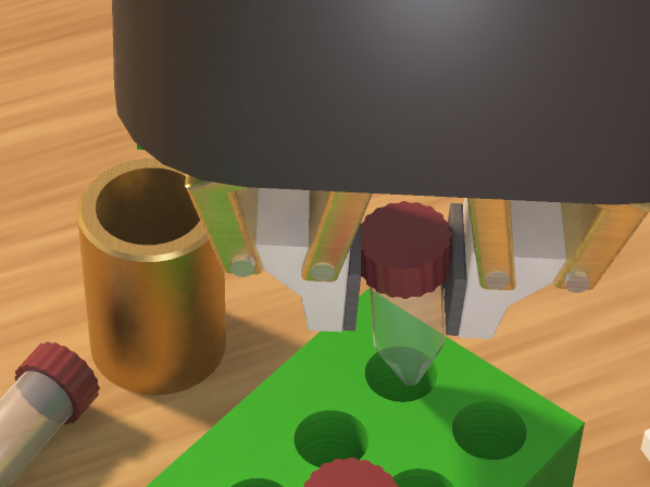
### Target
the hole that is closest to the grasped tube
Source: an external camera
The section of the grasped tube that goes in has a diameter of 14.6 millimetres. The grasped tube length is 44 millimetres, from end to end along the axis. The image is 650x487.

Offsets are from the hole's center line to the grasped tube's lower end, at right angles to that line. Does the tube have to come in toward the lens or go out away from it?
out

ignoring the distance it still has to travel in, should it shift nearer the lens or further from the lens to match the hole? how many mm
further from the lens, 2.9 mm

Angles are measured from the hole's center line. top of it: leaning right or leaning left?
left

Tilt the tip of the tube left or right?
Left

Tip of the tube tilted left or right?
Right

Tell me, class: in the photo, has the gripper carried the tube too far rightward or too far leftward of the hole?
It has carried it too far rightward.
